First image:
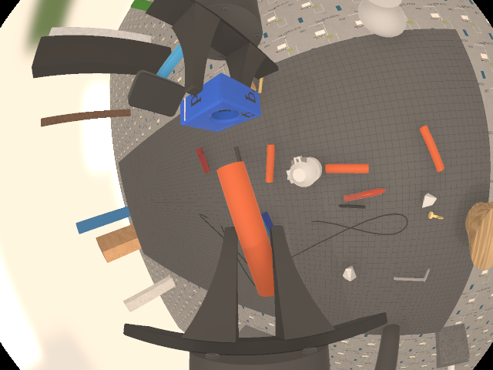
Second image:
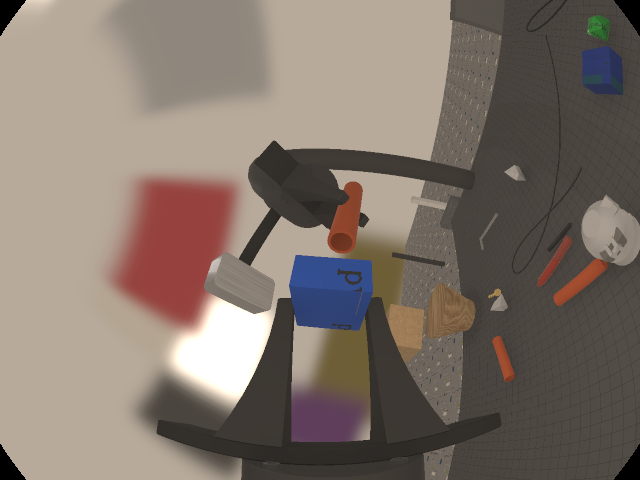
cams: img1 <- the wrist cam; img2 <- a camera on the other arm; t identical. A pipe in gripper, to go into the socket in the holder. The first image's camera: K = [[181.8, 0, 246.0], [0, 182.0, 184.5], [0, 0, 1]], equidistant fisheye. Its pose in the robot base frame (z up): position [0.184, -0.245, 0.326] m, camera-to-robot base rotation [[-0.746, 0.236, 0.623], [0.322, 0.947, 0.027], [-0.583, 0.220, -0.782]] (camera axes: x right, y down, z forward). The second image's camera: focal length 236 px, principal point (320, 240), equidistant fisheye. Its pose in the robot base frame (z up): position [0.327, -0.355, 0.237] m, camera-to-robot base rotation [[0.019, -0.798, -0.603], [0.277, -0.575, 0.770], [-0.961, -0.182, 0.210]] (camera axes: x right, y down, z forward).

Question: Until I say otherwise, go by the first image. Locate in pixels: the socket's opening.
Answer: (225, 116)

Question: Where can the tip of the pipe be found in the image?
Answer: (230, 166)

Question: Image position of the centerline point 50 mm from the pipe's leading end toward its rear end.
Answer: (258, 252)

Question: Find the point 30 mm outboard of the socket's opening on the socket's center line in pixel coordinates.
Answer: (229, 170)

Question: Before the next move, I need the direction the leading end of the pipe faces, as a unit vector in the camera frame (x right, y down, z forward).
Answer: [-0.31, -0.95, 0.05]

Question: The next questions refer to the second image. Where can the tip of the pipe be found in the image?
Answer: (341, 242)

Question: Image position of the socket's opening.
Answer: (330, 287)

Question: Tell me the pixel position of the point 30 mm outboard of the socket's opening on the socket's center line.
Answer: (334, 241)

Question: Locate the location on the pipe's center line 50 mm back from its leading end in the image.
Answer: (350, 203)

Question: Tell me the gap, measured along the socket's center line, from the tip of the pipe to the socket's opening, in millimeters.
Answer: 27.2 mm

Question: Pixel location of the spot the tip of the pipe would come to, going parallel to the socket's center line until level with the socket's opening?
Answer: (339, 284)

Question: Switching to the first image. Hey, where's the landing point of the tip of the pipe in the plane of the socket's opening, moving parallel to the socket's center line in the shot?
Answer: (226, 120)

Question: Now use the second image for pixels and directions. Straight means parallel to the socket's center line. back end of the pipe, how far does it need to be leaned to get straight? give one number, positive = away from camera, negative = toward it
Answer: -11°

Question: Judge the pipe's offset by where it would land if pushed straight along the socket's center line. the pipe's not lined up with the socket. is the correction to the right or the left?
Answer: to the left

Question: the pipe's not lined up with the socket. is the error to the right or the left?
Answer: to the right

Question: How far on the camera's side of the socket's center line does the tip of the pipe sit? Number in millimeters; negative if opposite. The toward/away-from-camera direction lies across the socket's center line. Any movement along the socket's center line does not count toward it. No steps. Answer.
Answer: 3.0

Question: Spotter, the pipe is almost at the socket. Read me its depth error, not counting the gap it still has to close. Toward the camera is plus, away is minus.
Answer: +3.0 mm

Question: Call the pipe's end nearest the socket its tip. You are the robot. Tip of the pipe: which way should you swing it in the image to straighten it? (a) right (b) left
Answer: a

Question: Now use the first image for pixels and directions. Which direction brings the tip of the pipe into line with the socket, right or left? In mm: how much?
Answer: Left, 0.6 mm
